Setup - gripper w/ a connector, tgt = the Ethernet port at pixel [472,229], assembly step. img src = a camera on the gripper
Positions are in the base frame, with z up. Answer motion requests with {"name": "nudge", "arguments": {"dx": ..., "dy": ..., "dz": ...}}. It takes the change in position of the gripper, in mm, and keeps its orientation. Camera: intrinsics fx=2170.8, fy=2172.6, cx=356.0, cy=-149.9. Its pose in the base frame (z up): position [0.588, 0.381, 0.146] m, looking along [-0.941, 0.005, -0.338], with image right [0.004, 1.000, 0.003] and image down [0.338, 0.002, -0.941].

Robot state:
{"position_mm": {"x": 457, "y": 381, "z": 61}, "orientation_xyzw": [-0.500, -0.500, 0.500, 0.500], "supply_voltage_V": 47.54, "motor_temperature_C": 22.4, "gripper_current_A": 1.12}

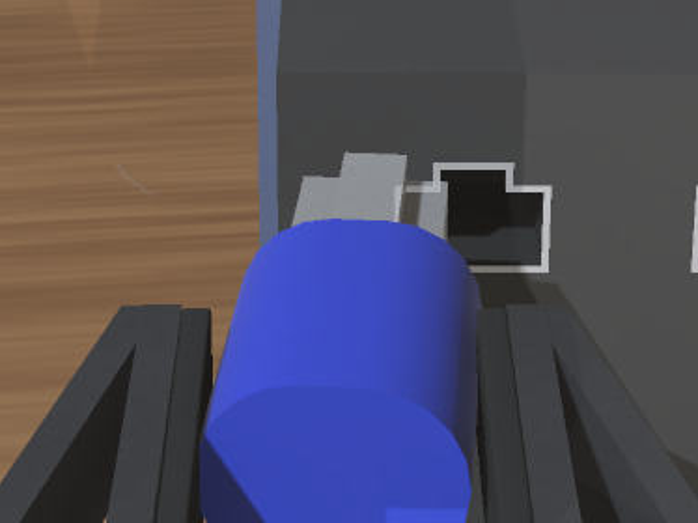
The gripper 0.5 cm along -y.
{"name": "nudge", "arguments": {"dx": 0, "dy": -5, "dz": 0}}
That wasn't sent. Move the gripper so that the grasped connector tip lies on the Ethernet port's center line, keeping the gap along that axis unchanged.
{"name": "nudge", "arguments": {"dx": 0, "dy": 9, "dz": -7}}
